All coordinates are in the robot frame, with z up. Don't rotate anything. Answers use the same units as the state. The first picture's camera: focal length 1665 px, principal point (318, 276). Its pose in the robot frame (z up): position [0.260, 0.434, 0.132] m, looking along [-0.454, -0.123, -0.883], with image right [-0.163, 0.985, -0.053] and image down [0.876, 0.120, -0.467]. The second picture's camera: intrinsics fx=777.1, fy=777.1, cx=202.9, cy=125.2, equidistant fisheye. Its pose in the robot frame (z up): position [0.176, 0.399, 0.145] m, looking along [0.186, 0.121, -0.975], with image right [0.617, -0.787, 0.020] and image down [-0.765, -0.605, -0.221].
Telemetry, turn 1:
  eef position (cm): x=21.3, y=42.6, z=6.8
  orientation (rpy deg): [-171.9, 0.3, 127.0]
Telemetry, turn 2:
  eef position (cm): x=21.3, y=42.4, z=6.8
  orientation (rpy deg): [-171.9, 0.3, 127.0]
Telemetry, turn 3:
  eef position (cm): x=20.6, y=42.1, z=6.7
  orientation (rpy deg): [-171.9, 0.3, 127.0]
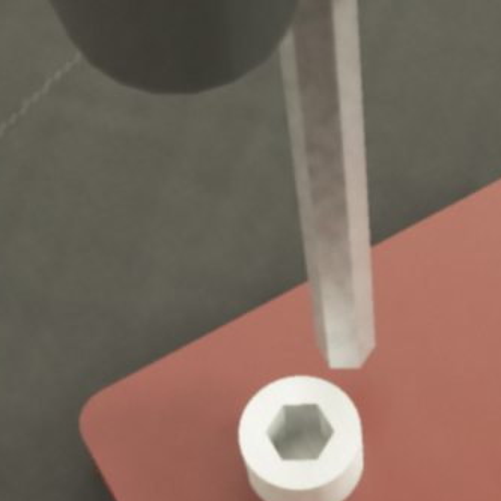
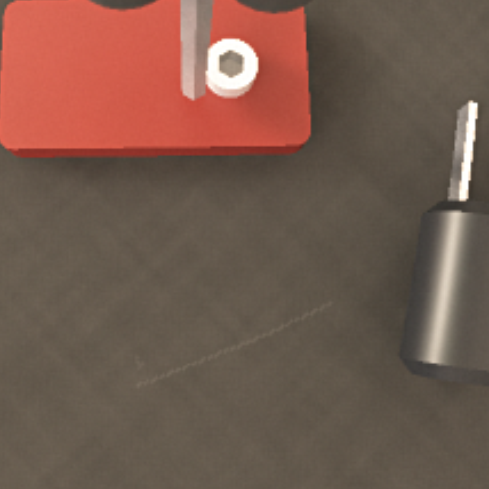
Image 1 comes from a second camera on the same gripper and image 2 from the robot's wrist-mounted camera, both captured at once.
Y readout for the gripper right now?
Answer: 42.1
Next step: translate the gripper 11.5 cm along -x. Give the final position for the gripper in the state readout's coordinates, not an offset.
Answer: x=9.1, y=42.1, z=6.7
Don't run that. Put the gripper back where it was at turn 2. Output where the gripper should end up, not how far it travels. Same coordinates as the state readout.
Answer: x=21.3, y=42.4, z=6.8
